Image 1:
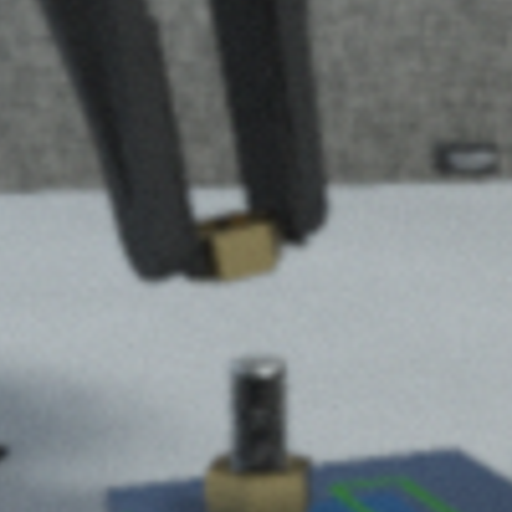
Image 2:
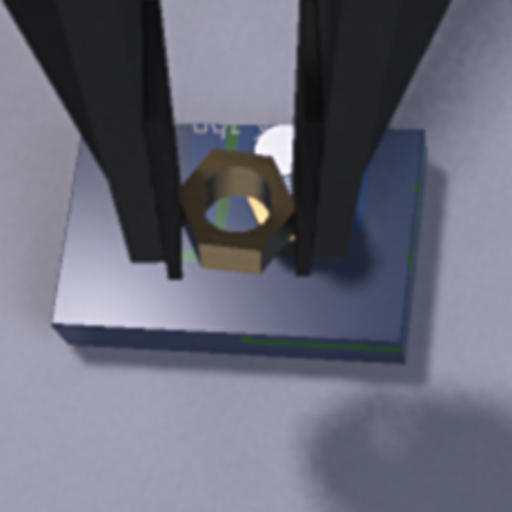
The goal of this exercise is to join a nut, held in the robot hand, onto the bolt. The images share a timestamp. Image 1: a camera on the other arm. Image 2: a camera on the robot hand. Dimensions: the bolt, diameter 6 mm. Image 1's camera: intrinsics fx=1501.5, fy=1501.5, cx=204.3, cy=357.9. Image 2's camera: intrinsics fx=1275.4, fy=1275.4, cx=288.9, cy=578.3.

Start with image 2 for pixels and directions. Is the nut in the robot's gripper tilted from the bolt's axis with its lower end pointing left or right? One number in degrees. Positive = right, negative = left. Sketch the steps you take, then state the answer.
Lower end at (237, 226)
10 mm back along its center line: (235, 170)
If it were straight, that would be at (214, 174)
The difference has a component of 20.6 px right
At about 11.53 px/mm, that's 20.6 / 11.53 = 1.8 mm
Its upper end leans asin(1.8 / 10) = 10° that way, so its lower end points left
Answer: -10
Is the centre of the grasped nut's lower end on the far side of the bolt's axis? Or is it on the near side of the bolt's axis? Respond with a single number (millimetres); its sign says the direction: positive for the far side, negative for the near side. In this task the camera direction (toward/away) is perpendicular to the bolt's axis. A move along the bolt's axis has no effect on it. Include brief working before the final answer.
Image 2: lower end at (237, 226), bolt at (282, 150)
Image 1: lower end at (235, 270), bolt at (257, 362)
Let g be the gap along the axis, d the offset away from image 2's camera, and s the offset to the right in image 2
s ≈ -6.7 mm
In image 2 it looks -5.2 mm out along the axis: 0.51 g + 0.86 d + 0.04 s = -5.2
In image 1 it looks 9.5 mm out along the axis: 0.97 g - 0.16 d - 0.16 s = 9.5
Solving: g = 7.1 mm, d = -9.9 mm
Answer: -9.9
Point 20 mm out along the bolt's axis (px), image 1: (252, 153)
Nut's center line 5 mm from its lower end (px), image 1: (226, 223)
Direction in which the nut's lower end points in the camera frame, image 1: [0.18, 0.93, 0.31]
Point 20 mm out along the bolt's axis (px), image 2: (244, 30)
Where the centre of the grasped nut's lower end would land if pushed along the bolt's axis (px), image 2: (251, 258)
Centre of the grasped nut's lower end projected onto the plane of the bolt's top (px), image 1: (237, 337)
